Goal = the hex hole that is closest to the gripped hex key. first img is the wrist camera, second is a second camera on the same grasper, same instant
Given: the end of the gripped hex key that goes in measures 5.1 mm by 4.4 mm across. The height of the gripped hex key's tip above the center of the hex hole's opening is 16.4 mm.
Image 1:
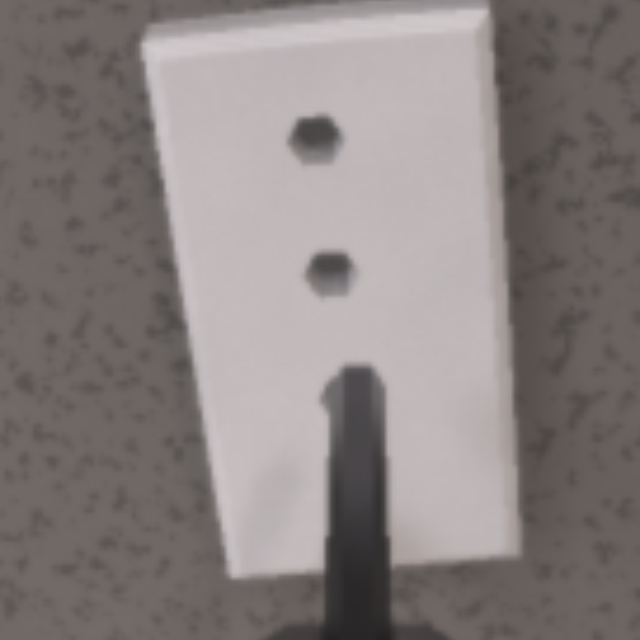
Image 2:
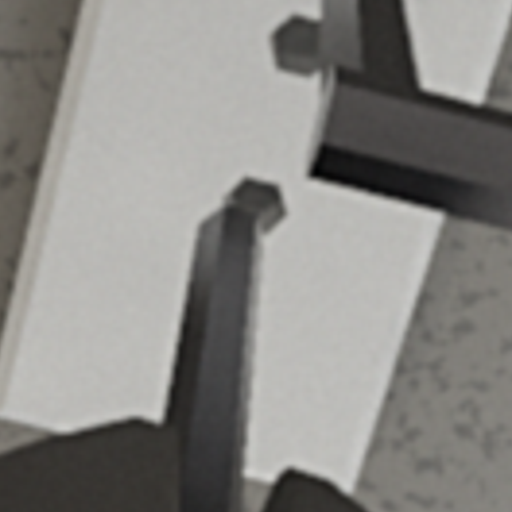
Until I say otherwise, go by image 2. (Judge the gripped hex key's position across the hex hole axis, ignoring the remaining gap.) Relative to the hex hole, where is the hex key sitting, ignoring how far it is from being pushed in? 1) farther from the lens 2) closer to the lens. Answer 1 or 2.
2
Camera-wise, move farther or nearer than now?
Farther
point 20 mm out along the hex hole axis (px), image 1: (328, 363)
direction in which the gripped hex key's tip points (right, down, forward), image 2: [-0.01, -0.34, 0.94]
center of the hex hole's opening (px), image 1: (331, 274)
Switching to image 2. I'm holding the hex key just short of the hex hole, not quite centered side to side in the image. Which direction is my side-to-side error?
Leftward.
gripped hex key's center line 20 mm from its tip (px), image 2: (214, 361)
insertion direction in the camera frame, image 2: [-0.01, -0.34, 0.94]
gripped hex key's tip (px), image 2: (231, 233)
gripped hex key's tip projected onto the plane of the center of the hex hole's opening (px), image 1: (357, 309)
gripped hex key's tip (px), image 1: (357, 383)
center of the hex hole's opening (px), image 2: (254, 206)
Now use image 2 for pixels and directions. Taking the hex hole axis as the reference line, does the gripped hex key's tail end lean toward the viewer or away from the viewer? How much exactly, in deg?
0°
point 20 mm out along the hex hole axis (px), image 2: (244, 312)
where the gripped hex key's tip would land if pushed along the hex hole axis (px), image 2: (241, 154)
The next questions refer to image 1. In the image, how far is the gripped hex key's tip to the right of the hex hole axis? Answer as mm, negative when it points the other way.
2.7
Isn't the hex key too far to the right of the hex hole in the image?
Yes
